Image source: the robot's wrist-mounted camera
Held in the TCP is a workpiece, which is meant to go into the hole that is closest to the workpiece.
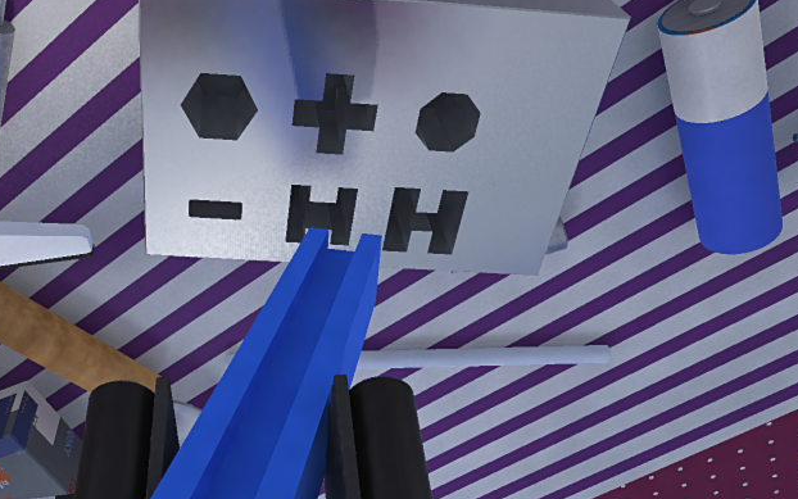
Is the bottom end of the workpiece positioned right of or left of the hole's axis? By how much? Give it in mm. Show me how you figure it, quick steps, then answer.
Tip at [343, 265], hole at [320, 215]
Gap along the axis ≈ 26.1 mm
Pushed straight in, it lands at [332, 203]
Its miss has a component of 13.5 px right
Scale that way ≈ 4.2 px/mm
Offset = 13.5 / 4.2 = 3.2 mm
Answer: right, 3.2 mm
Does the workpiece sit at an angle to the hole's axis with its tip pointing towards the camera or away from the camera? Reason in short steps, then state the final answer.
Tip at [343, 265]
50 mm back along its center line: [293, 383]
If it were straight, that would be at [371, 437]
The difference has a component of 53.1 px towards the camera
At about 4.44 px/mm, that's 53.1 / 4.44 = 12.0 mm
Its tail end leans asin(12.0 / 50) = 14° that way, so its tip points away from the camera
Answer: away
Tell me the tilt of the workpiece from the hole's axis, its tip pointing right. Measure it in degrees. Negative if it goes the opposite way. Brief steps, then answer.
Tip at [343, 265]
50 mm back along its center line: [293, 383]
If it were straight, that would be at [371, 437]
The difference has a component of 68.5 px left
At about 6.26 px/mm, that's 68.5 / 6.26 = 10.9 mm
Its tail end leans asin(10.9 / 50) = 13° that way, so its tip points right
Answer: +13
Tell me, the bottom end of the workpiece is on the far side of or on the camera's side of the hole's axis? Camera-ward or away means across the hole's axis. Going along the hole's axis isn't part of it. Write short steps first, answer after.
Tip at [343, 265], hole at [320, 215]
Gap along the axis ≈ 26.1 mm
Pushed straight in, it lands at [332, 203]
Its miss has a component of 10.0 px towards the camera
Scale that way ≈ 3.65 px/mm
Offset = 10.0 / 3.65 = 2.7 mm
Answer: camera's side
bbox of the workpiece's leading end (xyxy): [306, 228, 381, 301]
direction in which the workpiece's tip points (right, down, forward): [0.23, -0.46, 0.86]
